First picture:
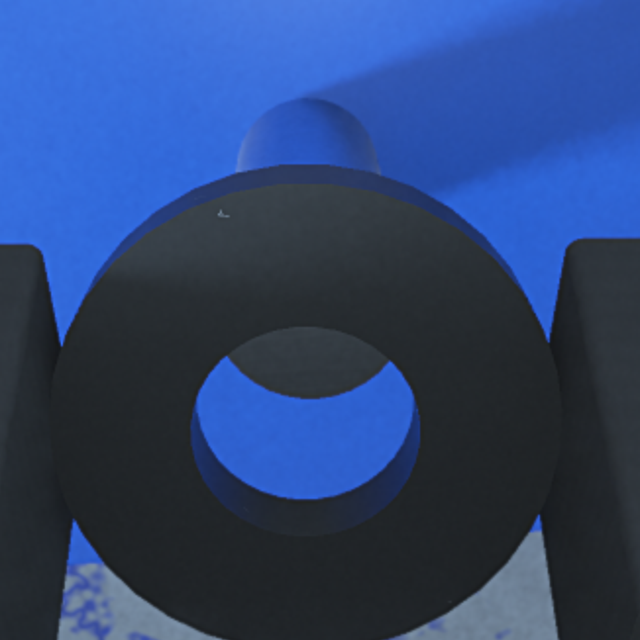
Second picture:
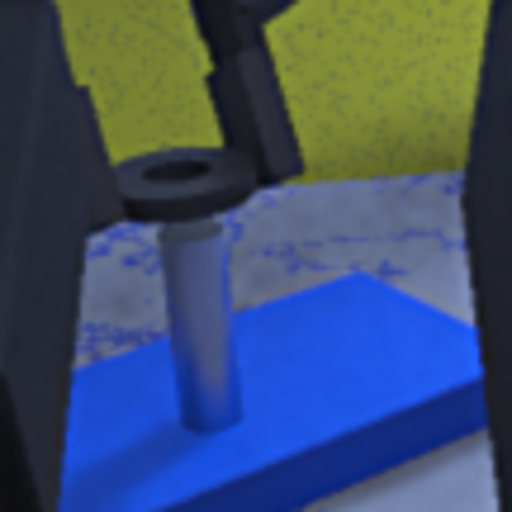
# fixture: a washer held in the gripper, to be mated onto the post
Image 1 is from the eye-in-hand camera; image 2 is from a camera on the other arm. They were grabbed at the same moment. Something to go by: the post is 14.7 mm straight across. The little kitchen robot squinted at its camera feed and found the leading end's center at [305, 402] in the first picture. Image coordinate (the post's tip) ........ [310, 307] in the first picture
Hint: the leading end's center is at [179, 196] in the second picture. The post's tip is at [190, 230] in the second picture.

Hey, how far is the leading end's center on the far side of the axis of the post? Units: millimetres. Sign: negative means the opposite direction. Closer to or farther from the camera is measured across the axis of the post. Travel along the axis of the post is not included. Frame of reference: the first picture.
4.9
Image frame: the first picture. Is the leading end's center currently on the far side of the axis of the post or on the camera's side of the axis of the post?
far side
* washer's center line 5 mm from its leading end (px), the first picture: [305, 430]
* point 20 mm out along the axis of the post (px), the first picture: [312, 412]
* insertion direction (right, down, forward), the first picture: [0.00, -0.39, 0.92]
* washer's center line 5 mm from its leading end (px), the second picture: [177, 174]
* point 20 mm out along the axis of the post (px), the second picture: [180, 143]
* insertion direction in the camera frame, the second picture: [0.09, 0.94, 0.32]
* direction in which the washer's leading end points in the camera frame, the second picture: [0.09, 0.94, 0.32]
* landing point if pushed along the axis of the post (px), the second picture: [182, 223]
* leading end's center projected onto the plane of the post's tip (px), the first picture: [304, 369]
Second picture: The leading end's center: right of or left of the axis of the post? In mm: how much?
left, 1.5 mm
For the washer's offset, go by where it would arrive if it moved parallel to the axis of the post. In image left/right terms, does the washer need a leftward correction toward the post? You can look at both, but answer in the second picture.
No
